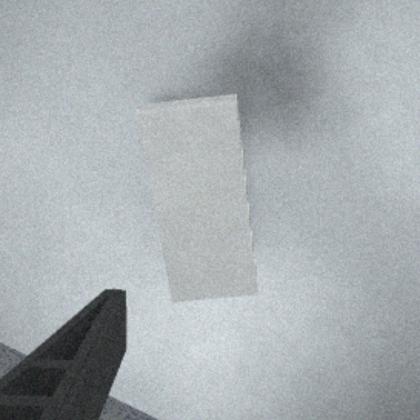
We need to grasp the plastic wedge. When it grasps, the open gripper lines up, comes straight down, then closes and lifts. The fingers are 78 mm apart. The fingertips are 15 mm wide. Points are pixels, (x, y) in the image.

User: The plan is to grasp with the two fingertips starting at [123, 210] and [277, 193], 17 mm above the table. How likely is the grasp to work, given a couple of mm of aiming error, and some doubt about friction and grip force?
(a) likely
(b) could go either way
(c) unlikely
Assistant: b
